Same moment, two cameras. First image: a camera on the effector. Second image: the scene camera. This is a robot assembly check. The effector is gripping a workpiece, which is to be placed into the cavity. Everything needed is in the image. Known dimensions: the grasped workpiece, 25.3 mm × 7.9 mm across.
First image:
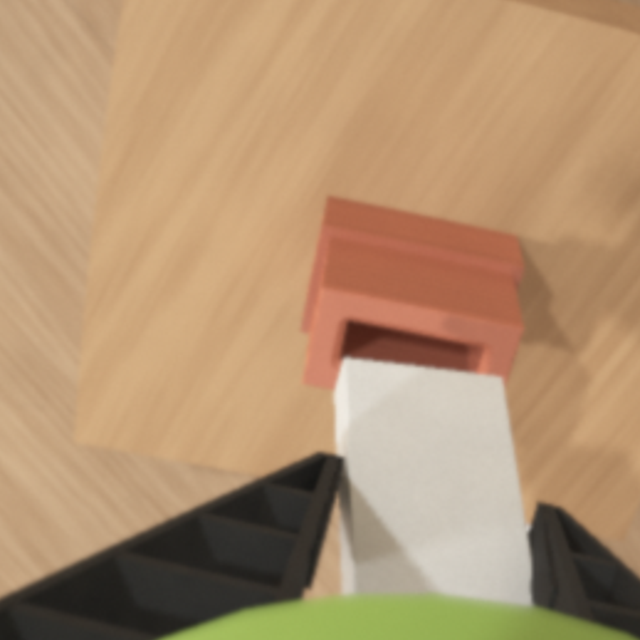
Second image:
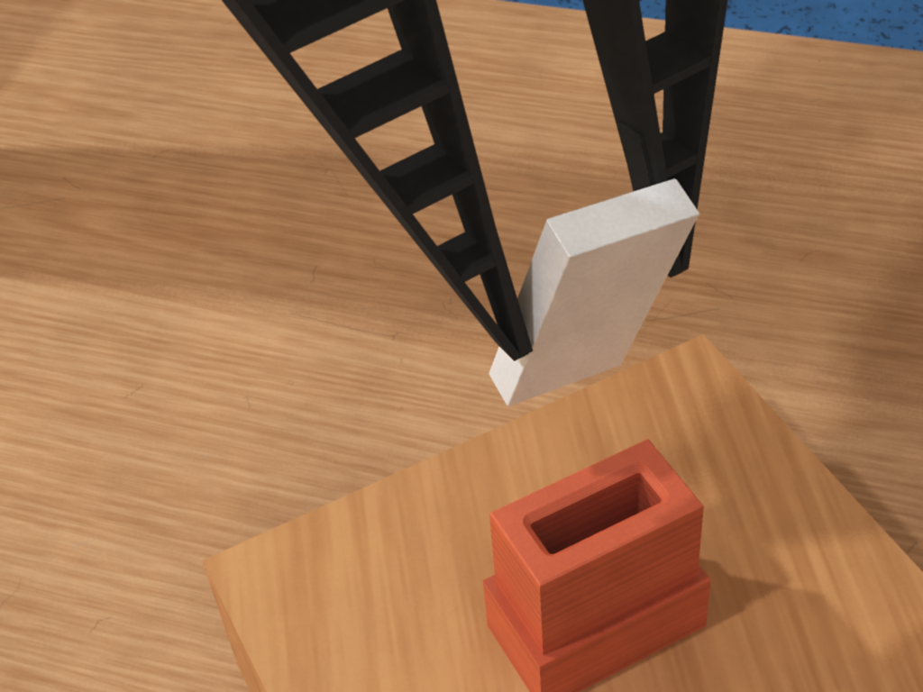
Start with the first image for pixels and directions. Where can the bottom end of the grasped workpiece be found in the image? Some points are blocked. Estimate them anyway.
[418, 384]
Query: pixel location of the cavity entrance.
[411, 357]
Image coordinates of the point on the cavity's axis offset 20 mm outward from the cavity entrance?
[412, 412]
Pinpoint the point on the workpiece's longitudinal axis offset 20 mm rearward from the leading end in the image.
[428, 484]
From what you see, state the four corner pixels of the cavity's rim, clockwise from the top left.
[347, 322], [485, 350], [473, 390], [337, 364]
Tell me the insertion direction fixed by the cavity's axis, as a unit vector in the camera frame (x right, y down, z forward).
[-0.04, -0.58, 0.81]
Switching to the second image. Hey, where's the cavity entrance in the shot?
[596, 508]
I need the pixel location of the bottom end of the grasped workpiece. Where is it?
[555, 369]
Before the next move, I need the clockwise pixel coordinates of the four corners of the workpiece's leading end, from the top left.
[488, 373], [601, 332], [621, 365], [507, 407]
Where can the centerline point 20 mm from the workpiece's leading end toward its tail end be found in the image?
[581, 311]
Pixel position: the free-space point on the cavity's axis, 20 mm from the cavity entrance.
[596, 445]
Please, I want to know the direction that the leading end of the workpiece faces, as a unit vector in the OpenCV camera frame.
[-0.18, 0.53, 0.83]
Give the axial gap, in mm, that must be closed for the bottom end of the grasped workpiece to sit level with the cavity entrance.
31.5 mm
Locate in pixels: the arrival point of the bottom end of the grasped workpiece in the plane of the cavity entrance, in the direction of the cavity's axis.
[558, 472]
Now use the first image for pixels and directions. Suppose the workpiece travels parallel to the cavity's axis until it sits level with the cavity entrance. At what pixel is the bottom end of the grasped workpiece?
[416, 299]
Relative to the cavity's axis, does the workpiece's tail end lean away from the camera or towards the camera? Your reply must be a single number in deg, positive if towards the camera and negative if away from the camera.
-18
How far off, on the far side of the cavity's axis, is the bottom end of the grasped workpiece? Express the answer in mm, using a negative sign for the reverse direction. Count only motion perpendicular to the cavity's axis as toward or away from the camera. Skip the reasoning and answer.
-11.8
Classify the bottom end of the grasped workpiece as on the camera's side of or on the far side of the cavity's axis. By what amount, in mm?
11.8 mm to the camera's side
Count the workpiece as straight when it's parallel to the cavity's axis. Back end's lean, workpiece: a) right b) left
a
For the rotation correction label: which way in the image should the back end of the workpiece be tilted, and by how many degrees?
Left, 3°
